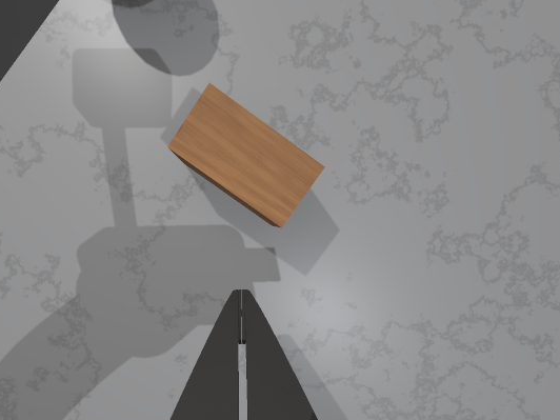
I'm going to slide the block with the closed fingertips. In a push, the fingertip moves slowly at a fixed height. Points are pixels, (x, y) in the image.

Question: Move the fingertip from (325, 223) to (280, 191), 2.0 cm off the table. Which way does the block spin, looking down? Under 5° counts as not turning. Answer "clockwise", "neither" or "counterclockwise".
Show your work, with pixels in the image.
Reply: In the image, it goes mostly left.
The center of mass is at (245, 165).
The push's line passes through the center of mass.
Pushing left, through the center of mass, slides it with almost no turn.
Answer: neither
